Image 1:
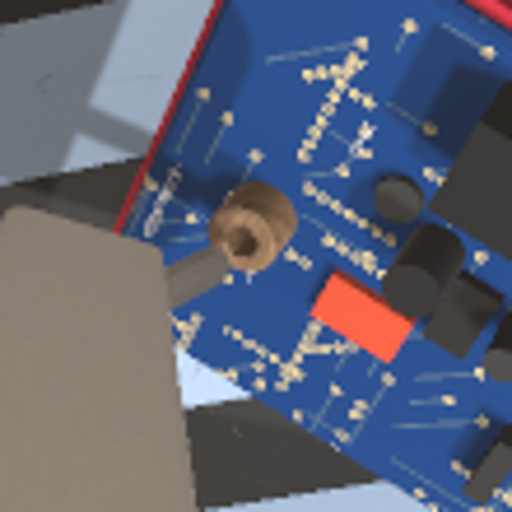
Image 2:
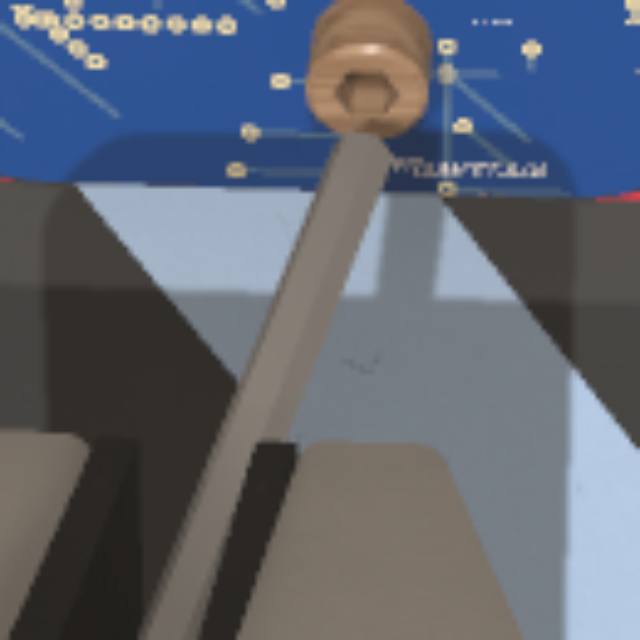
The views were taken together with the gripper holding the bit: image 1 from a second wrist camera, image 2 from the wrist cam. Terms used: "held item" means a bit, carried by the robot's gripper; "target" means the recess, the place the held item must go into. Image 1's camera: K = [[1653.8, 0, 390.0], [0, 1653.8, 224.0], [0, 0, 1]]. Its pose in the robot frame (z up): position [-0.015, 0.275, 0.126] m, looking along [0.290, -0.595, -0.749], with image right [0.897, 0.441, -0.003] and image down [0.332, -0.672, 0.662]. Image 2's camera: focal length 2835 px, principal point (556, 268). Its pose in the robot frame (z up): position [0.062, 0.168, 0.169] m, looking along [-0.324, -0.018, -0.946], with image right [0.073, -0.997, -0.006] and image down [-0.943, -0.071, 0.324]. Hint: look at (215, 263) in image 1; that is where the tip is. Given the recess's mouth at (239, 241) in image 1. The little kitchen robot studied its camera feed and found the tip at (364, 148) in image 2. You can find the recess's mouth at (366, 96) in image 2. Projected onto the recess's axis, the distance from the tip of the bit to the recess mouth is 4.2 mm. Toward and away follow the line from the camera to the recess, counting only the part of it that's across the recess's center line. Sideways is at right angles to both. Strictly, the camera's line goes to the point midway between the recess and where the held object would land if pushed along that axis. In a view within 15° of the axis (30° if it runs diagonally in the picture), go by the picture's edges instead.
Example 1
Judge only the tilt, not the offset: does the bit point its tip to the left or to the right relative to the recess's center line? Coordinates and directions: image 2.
Right

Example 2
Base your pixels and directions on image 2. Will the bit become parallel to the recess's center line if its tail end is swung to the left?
No

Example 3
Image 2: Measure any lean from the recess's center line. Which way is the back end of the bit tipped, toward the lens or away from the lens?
Away from the lens
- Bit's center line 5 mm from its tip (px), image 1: (188, 278)
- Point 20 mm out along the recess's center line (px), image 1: (138, 363)
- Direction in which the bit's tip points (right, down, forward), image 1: [0.39, -0.23, 0.89]
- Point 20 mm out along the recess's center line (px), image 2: (340, 332)
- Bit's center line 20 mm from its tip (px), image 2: (255, 429)
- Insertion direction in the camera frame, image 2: [0.02, -0.66, 0.75]
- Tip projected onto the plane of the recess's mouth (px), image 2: (369, 103)
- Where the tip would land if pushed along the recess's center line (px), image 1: (235, 240)
